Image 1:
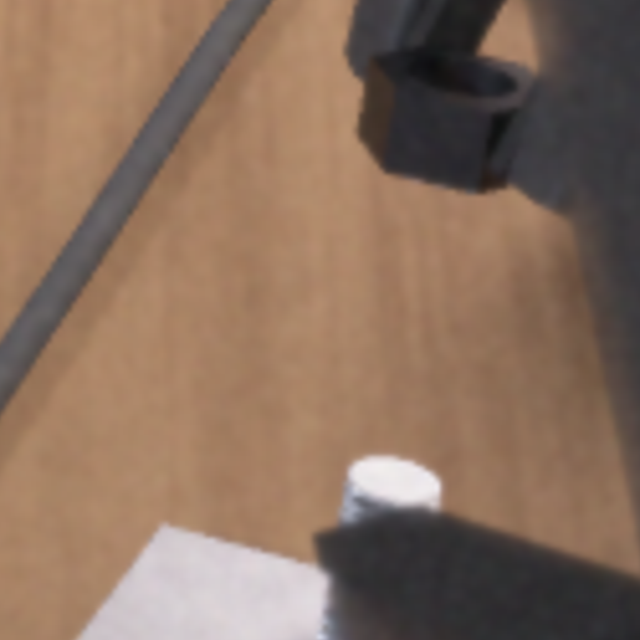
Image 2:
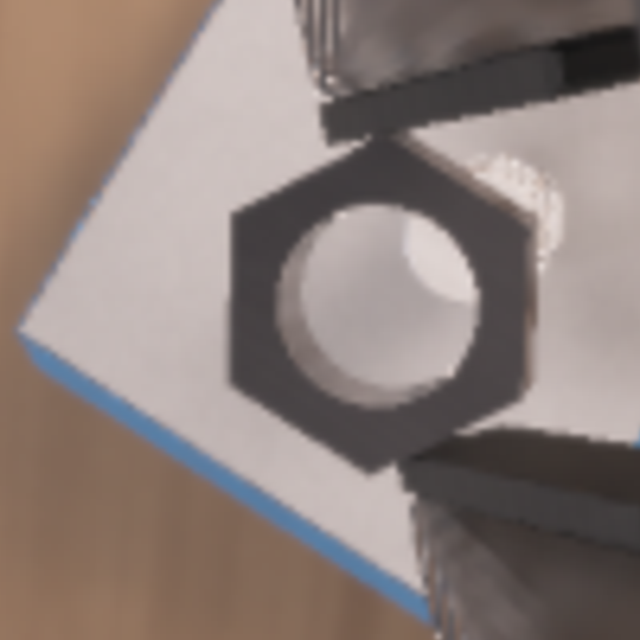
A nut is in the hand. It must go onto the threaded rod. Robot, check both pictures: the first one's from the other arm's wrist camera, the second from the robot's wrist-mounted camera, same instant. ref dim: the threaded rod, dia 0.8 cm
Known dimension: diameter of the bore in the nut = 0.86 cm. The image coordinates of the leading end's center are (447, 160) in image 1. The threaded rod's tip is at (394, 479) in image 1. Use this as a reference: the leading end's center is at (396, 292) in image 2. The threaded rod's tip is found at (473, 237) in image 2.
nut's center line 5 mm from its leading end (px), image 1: (458, 99)
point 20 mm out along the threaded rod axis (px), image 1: (436, 253)
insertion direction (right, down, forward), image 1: [-0.14, 0.91, 0.39]
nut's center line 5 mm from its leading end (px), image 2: (381, 302)
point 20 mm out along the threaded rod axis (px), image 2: (434, 266)
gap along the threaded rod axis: 2.81 cm
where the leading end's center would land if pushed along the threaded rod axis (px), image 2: (458, 247)
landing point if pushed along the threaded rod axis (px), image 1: (387, 482)
